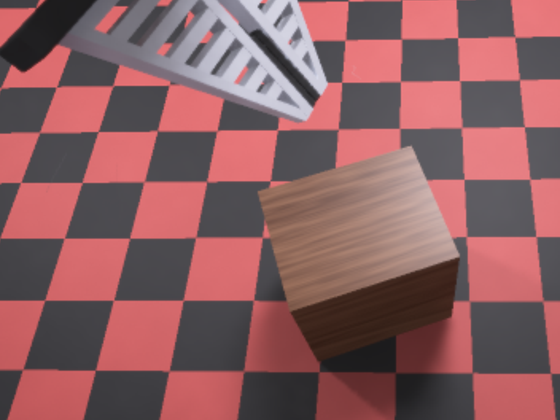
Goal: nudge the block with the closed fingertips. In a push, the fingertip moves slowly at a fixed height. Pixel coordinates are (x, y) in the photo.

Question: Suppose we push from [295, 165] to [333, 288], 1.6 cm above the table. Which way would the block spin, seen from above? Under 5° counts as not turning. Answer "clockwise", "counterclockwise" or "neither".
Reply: counterclockwise
